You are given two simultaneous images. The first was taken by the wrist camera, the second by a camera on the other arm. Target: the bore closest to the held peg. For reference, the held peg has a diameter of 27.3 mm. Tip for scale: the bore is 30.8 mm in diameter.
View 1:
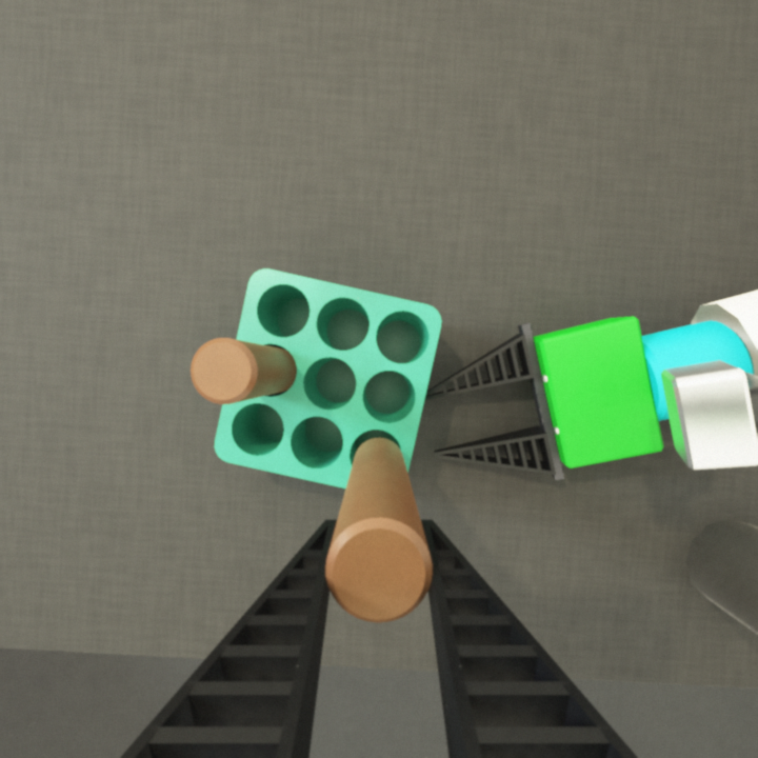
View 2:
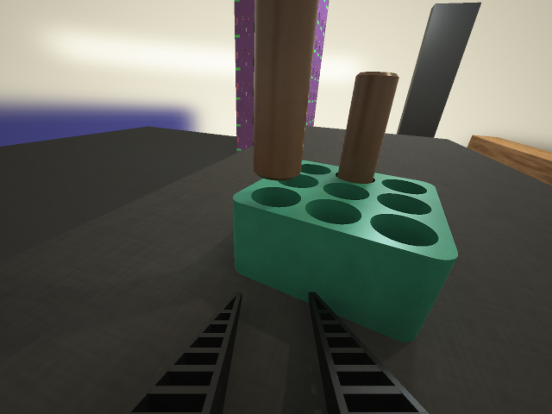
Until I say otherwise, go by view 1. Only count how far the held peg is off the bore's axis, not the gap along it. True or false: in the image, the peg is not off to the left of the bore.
True
